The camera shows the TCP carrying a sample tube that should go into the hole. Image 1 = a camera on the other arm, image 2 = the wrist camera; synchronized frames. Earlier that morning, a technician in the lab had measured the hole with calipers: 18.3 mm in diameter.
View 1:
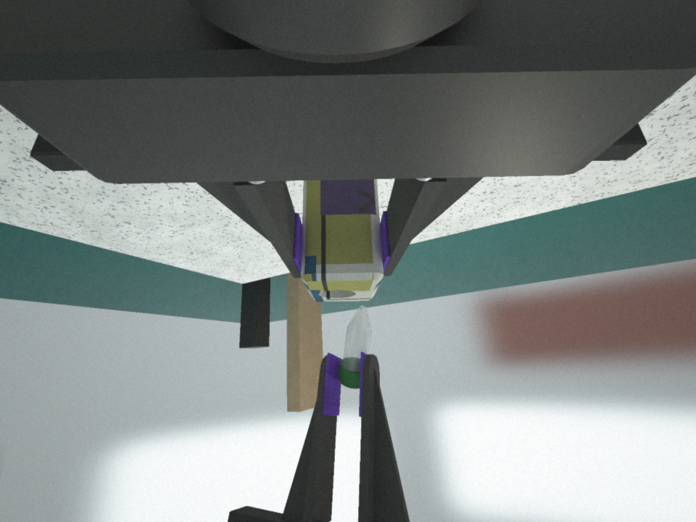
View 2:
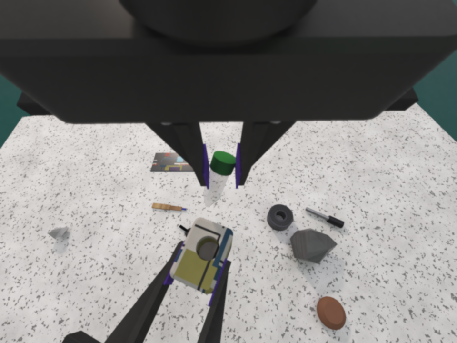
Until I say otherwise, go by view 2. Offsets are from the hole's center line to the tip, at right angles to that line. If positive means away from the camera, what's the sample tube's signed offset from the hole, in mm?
+33.1 mm
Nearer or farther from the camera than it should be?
farther
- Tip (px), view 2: [207, 205]
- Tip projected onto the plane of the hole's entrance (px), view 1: [362, 305]
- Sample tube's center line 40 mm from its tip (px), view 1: [354, 366]
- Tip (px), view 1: [362, 306]
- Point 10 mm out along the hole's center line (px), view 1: [337, 314]
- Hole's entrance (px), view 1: [337, 294]
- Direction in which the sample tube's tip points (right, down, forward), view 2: [-0.31, 0.81, 0.50]
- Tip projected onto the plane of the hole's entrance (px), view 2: [207, 206]
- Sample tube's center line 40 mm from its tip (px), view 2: [221, 167]
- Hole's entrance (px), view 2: [207, 247]
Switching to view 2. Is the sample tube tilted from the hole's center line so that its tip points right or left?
Left
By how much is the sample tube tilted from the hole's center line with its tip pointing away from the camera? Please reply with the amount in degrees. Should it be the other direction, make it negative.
-20
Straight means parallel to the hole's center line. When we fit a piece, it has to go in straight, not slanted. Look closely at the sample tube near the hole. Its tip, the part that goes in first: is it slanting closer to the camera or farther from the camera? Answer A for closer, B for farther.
A
